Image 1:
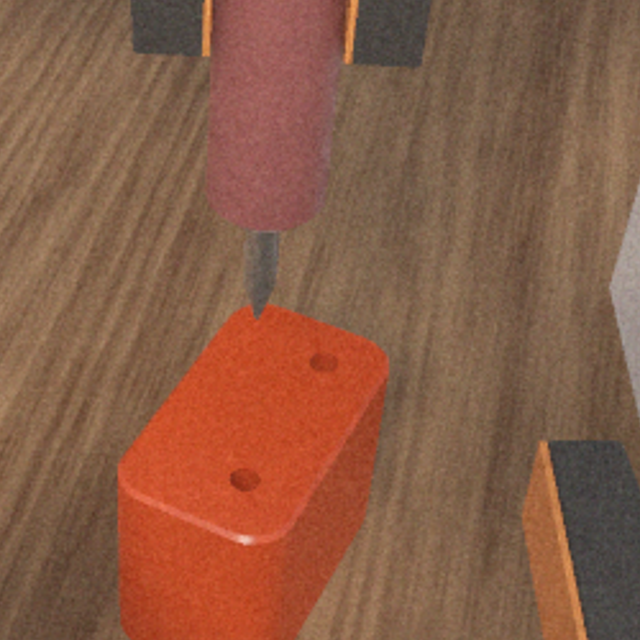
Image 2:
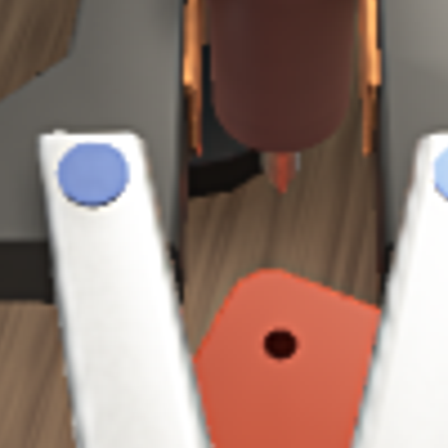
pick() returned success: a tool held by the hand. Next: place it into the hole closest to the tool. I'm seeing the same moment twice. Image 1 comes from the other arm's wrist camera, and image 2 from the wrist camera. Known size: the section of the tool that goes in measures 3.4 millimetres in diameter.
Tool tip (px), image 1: (256, 317)
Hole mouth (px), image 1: (245, 479)
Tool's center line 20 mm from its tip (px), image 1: (268, 163)
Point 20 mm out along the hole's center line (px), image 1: (254, 358)
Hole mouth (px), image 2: (280, 344)
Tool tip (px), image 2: (281, 191)
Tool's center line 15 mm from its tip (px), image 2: (281, 105)
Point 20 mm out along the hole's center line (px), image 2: (280, 261)
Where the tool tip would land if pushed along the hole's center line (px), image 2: (281, 319)
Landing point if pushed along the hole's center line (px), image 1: (243, 498)

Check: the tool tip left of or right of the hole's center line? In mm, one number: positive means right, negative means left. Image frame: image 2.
0.1

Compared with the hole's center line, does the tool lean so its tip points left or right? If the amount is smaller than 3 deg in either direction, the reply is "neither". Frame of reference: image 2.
neither

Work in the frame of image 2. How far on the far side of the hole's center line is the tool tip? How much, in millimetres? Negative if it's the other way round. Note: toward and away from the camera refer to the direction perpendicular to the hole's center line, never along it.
2.9

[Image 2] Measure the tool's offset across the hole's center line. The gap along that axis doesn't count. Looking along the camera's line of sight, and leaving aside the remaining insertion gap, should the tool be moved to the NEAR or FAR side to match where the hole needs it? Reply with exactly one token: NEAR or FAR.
NEAR
